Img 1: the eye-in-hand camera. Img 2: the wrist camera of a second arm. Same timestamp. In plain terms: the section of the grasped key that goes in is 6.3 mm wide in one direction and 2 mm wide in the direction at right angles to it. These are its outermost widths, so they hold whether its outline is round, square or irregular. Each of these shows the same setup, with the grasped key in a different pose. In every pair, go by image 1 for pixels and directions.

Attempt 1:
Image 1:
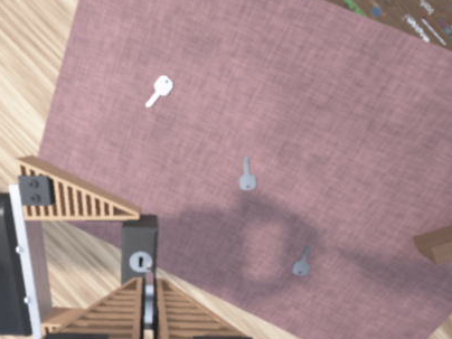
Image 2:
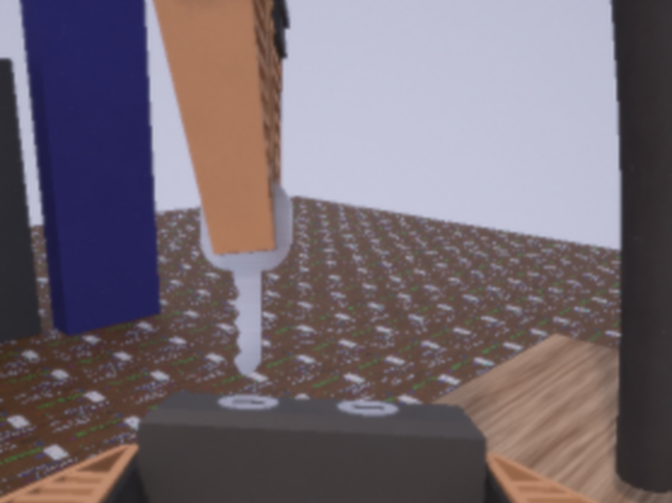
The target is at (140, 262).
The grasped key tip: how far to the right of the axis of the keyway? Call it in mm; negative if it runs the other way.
4.1
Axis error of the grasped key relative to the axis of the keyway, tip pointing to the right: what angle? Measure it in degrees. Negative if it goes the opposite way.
0
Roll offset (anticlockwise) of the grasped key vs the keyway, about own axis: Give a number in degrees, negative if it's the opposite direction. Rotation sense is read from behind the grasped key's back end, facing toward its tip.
0
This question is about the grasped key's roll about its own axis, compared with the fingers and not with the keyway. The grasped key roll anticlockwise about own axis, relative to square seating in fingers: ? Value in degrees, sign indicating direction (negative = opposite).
0
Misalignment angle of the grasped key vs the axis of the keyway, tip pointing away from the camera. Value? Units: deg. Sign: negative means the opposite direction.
2
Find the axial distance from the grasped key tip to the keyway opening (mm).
5.1 mm

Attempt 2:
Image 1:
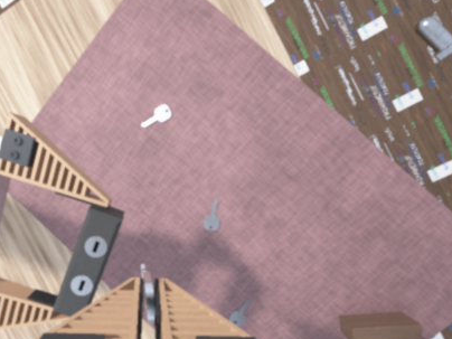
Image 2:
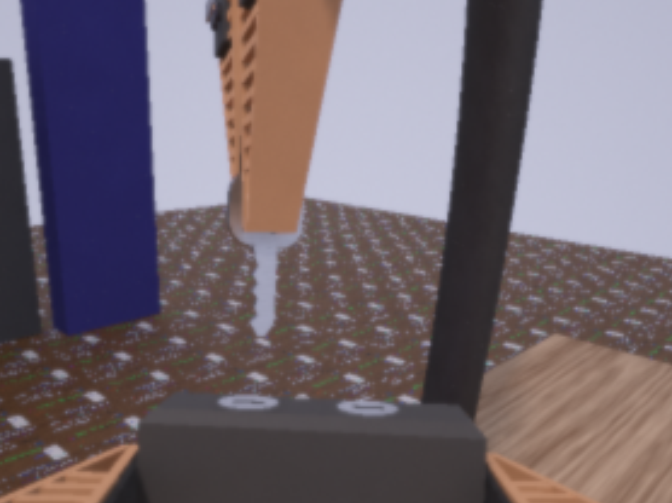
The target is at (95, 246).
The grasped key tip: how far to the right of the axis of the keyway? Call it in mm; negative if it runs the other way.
26.7
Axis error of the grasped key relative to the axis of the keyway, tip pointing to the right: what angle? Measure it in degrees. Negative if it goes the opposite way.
-4
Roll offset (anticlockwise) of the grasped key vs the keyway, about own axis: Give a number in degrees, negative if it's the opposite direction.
25
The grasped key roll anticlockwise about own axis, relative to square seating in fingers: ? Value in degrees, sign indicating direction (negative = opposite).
6
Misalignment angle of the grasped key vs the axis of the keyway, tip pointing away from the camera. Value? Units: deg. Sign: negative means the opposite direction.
-1
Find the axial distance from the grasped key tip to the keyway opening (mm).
10.6 mm
